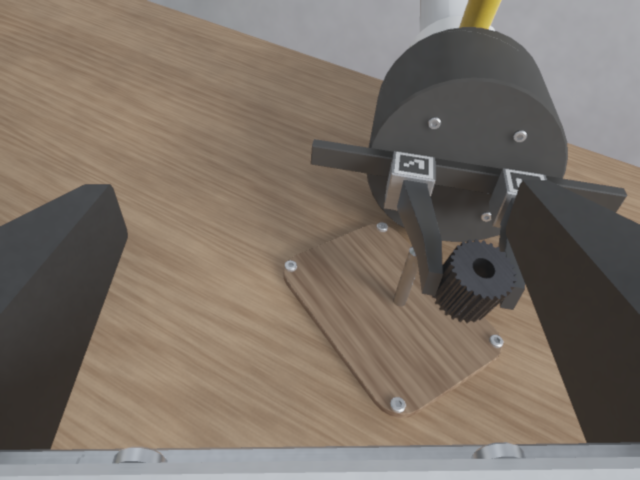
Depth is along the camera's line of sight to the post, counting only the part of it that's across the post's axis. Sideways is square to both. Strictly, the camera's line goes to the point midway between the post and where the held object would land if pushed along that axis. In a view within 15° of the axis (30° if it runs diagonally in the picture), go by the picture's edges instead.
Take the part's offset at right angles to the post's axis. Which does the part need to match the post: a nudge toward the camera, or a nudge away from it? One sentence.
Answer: It needs a nudge away from the camera.
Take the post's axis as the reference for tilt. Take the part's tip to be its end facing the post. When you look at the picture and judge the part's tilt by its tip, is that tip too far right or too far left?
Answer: The tip is too far left.
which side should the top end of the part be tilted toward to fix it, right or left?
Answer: left
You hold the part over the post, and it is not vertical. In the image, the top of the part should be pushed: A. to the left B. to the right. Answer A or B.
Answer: A
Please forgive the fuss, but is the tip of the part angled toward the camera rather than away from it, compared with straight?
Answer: No
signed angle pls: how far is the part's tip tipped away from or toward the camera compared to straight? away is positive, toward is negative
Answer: +9°
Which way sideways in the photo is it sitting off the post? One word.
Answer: right
